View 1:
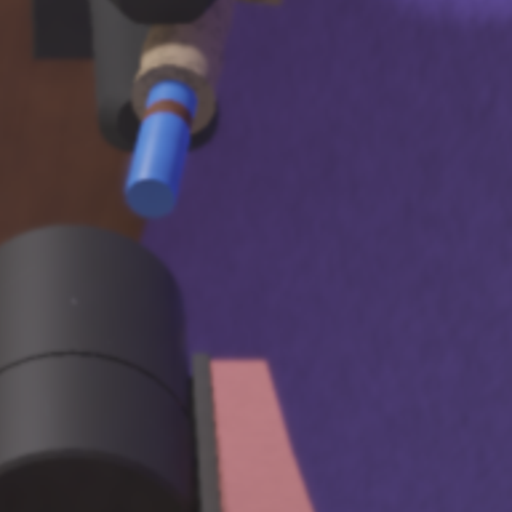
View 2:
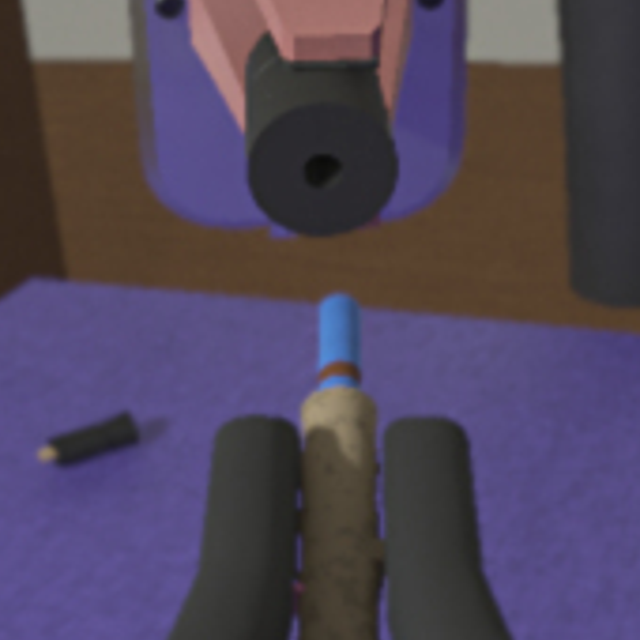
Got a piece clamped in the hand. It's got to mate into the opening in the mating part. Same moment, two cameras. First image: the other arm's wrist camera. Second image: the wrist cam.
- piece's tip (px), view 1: [150, 198]
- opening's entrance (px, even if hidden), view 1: [73, 320]
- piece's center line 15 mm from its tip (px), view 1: [176, 87]
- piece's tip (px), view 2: [340, 309]
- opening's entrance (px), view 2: [322, 171]
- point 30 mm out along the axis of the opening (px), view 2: [344, 341]
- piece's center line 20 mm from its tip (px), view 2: [339, 473]
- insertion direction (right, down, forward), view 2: [-0.05, -0.58, 0.82]
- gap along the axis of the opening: 16.7 mm
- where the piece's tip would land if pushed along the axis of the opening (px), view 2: [329, 220]
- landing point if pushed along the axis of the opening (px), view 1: [156, 328]
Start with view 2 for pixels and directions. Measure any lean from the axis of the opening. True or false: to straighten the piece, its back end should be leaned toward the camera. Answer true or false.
true
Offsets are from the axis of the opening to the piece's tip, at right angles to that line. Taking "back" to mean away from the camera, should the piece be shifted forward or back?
forward
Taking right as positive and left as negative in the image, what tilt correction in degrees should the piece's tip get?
-5°
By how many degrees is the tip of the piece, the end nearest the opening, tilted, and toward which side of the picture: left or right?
5° to the right
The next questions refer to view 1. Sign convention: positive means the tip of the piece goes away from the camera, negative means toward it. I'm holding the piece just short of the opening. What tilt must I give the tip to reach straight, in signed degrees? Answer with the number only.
-4
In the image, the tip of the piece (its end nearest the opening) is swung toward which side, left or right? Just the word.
left
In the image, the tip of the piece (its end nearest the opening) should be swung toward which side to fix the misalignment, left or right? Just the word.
right
